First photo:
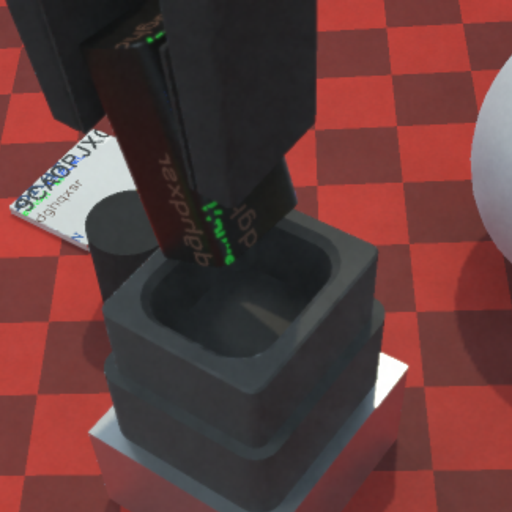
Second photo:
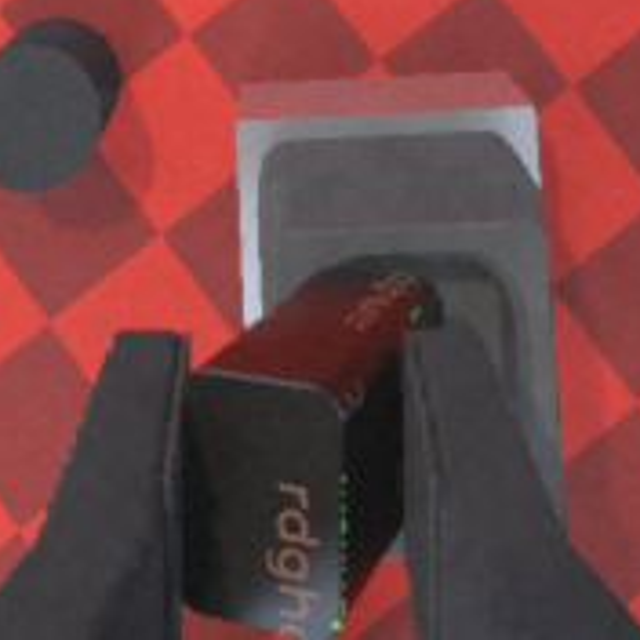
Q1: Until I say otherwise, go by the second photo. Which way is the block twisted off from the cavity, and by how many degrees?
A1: Clockwise, 3°

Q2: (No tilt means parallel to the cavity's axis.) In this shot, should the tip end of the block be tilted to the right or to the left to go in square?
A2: It should be tilted to the left.

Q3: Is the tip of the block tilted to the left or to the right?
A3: The tip is tilted to the right.

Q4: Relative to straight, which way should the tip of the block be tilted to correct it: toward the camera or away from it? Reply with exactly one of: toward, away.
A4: toward

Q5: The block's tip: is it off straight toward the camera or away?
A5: Away, by 8°.

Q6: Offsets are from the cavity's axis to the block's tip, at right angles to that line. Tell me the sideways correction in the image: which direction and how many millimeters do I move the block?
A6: Right, 4 mm

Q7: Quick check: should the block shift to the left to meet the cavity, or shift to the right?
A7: It should shift to the right.

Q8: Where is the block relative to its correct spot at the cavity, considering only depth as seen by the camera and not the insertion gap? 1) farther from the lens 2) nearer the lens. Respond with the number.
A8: 2
